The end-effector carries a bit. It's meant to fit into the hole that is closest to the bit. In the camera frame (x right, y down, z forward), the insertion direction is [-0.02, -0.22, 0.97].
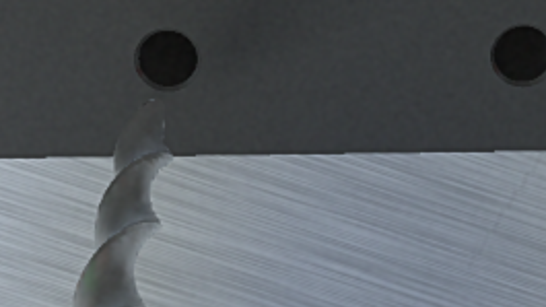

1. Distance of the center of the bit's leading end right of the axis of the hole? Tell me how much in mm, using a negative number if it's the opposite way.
-0.1

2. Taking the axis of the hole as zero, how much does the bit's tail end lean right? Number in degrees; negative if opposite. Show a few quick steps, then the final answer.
Leading end at (151,123)
20 mm back along its center line: (122,250)
If it were straight, that would be at (122,250)
The difference has a component of 0.0 px right
At about 16.57 px/mm, that's 0.0 / 16.57 = 0.0 mm
Its tail end leans asin(0.0 / 20) = 0° that way
=> 0

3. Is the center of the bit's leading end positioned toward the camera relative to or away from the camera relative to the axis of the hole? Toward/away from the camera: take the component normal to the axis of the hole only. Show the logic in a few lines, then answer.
Leading end at (151,123), hole at (167,59)
Gap along the axis ≈ 4.9 mm
Pushed straight in, it lands at (157,99)
Its miss has a component of 40.6 px away from the camera
Scale that way ≈ 12.38 px/mm
Offset = 40.6 / 12.38 = 3.3 mm
=> Away
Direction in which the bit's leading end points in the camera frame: [-0.02, -0.22, 0.97]
